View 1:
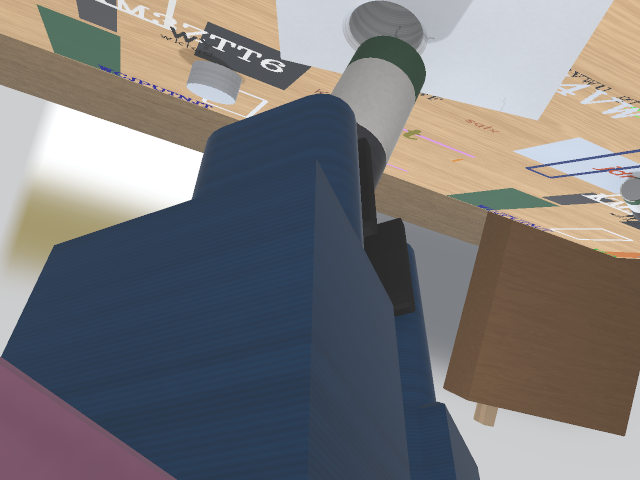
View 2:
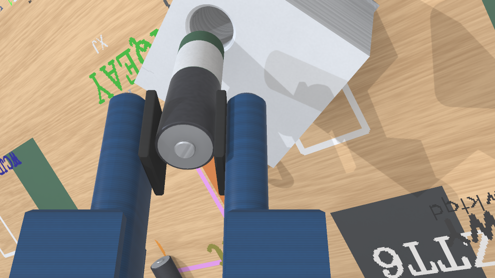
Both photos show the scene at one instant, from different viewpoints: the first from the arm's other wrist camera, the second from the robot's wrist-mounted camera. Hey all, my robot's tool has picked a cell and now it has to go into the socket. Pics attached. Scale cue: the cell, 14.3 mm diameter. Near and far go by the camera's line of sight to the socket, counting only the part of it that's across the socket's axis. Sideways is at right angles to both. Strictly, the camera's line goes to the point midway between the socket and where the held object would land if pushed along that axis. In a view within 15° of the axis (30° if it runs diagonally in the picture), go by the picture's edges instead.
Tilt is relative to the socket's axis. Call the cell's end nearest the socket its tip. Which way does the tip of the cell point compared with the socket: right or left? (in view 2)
Left

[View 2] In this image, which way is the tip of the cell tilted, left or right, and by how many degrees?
Left, 11.5 degrees

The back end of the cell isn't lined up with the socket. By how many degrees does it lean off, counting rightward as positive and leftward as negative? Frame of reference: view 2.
+11.5°

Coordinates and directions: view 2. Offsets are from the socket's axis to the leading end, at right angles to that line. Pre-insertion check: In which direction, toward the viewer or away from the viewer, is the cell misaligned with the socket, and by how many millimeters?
Away from the viewer, 2.9 mm

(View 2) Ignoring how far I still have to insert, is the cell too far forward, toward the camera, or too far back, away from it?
It's too far back.
